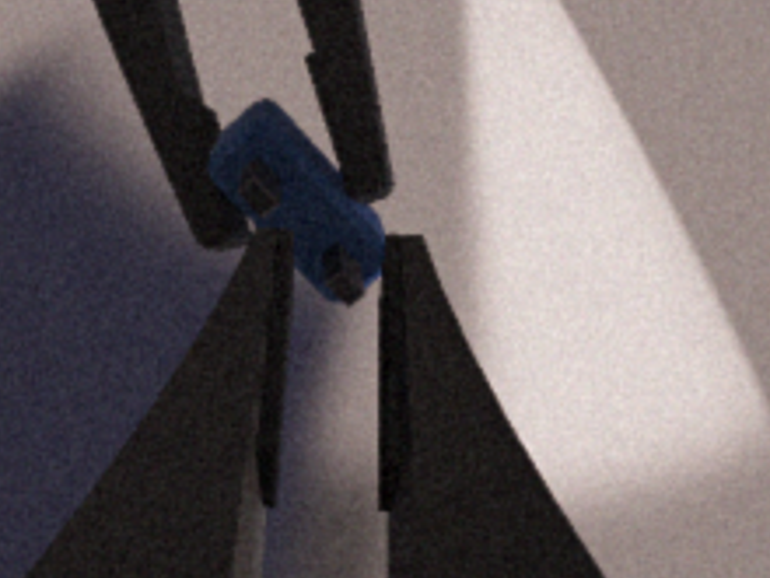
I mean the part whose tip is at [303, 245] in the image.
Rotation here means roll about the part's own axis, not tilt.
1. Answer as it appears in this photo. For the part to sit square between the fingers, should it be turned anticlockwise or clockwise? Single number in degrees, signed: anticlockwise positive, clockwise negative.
-20.6

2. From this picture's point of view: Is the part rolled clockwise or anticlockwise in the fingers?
Anticlockwise

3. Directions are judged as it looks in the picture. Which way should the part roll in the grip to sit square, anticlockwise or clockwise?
Clockwise

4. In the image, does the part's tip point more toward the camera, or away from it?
Toward

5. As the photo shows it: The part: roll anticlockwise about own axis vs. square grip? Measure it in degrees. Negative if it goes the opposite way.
20.6
